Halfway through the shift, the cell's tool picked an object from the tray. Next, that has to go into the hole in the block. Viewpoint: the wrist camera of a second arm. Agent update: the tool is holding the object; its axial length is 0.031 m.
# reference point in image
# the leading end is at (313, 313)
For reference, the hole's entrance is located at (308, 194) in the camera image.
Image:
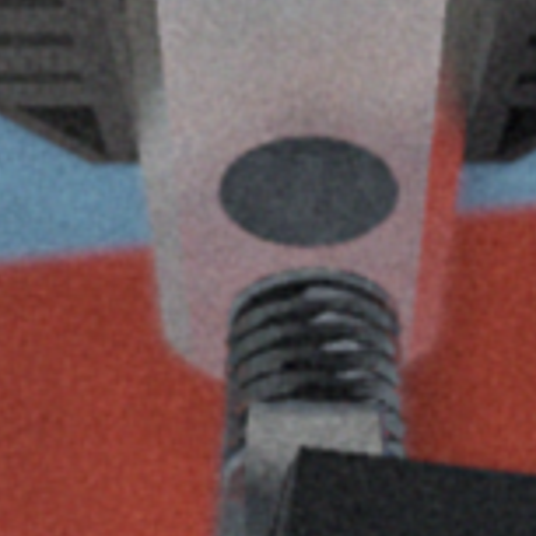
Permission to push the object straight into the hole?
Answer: Yes. It's lined up and straight, so push it straight in.
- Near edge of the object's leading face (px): (313, 263)
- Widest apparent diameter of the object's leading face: 169 px
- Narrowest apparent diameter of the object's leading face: 95 px
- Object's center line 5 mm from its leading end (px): (313, 390)
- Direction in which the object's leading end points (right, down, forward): [0.00, -0.77, 0.64]
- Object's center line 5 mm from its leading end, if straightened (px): (313, 390)
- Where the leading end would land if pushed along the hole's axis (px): (312, 195)
